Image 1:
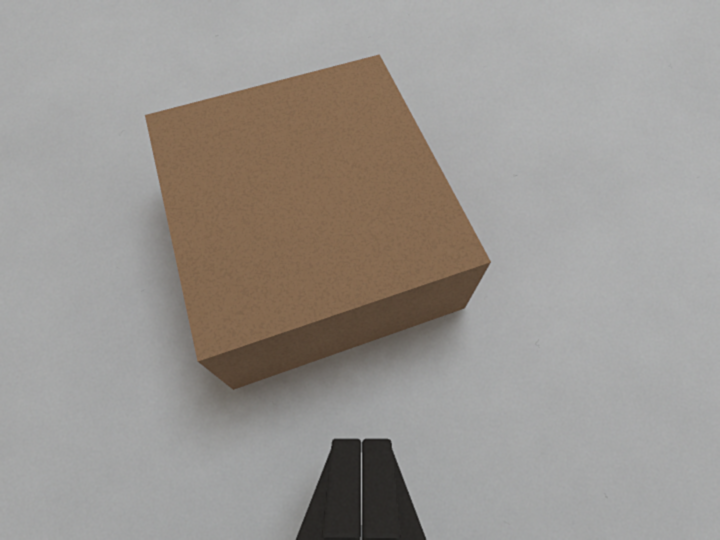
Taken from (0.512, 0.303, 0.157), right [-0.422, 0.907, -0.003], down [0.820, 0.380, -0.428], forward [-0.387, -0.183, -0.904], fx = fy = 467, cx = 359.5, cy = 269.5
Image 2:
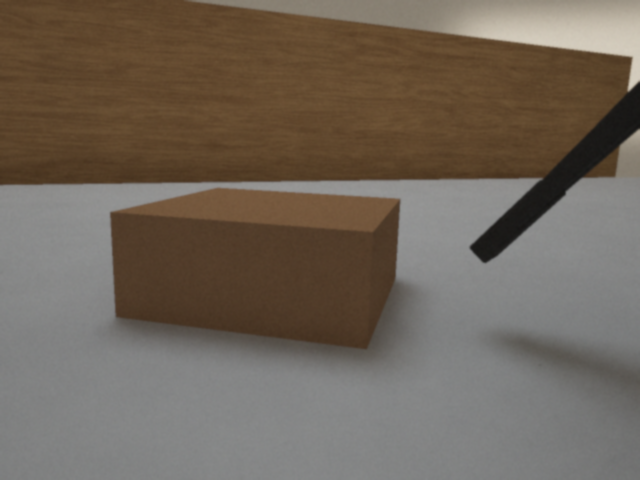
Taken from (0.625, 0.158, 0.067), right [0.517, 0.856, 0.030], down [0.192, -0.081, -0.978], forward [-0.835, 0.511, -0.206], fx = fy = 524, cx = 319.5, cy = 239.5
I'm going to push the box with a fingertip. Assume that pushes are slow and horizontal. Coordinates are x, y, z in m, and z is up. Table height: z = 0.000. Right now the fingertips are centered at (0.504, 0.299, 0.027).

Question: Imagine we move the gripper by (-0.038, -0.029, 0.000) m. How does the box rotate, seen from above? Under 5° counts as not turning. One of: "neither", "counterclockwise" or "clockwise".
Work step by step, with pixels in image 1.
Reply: The push goes from (361, 450) to (327, 284).
In image 1, it goes mostly up.
The center of mass is at (309, 214). Projected to the push's height, it's at (307, 201).
The push's line passes through the center of mass.
Pushing up, through the center of mass, slides it with almost no turn.
Answer: neither
